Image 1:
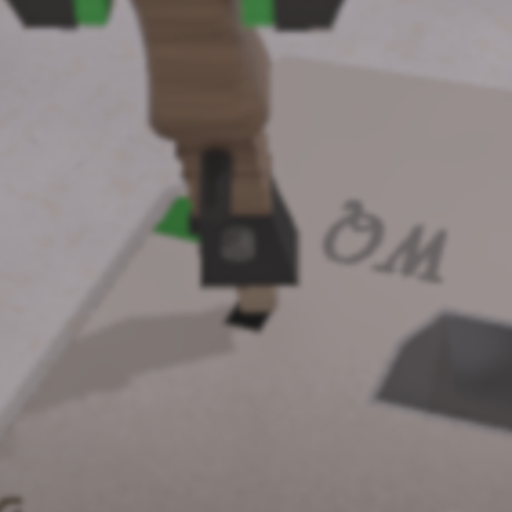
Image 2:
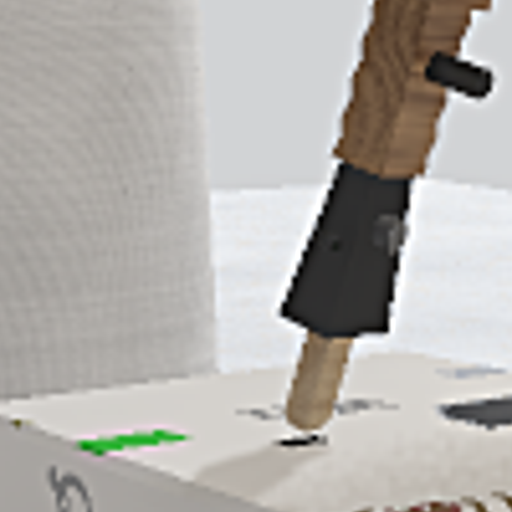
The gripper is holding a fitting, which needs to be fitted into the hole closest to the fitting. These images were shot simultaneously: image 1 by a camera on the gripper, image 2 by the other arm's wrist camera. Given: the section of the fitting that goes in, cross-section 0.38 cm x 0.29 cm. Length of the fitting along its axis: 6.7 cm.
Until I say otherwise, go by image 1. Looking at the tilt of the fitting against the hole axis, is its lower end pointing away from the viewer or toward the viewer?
away
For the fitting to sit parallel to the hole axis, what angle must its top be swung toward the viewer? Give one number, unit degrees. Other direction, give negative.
-19.3
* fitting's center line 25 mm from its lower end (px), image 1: [233, 191]
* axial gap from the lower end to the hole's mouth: 1 mm
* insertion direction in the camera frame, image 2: [0.04, 0.97, 0.23]
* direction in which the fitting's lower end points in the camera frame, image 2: [-0.27, 0.90, 0.34]
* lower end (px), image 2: [304, 427]
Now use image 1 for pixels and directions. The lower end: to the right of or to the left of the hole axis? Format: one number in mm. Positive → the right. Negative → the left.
2
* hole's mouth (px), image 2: [303, 441]
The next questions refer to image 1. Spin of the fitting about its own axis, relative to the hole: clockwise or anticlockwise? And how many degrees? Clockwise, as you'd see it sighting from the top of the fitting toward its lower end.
Unclear from this view: somewhere between 15.0 degrees anticlockwise and 48.0 degrees anticlockwise. A closer look or another angle would help.
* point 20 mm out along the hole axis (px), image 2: [293, 230]
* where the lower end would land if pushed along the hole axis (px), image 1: [262, 309]
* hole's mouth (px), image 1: [248, 316]
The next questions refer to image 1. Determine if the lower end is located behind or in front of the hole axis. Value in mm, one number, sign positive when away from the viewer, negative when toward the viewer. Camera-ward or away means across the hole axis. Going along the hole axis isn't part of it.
1
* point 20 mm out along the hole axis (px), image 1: [211, 179]
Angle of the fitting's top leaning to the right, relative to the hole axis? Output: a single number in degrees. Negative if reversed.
0.1
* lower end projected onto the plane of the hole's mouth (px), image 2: [304, 437]
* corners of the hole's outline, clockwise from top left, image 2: [274, 441], [314, 435], [331, 440], [291, 446]
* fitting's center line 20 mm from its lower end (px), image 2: [360, 229]
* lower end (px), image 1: [260, 303]
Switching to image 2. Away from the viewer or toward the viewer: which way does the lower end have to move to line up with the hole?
toward
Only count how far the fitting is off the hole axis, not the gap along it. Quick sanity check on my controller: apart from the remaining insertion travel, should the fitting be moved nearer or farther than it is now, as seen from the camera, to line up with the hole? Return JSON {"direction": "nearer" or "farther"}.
{"direction": "nearer"}
